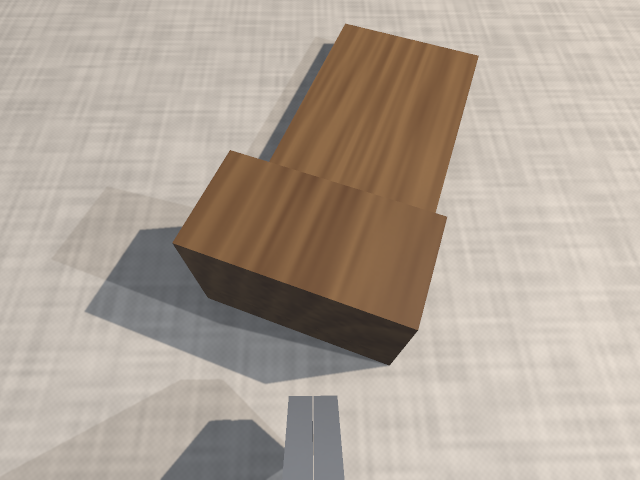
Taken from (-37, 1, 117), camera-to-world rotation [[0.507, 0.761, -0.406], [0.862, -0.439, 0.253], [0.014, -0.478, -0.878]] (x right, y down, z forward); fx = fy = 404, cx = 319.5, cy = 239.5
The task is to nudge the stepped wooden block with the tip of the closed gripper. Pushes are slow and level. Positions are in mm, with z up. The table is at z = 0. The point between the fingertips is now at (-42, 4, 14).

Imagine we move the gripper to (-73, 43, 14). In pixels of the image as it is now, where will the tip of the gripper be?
(379, 251)

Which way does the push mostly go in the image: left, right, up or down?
up

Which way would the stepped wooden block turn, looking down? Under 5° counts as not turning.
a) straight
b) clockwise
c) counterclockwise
c
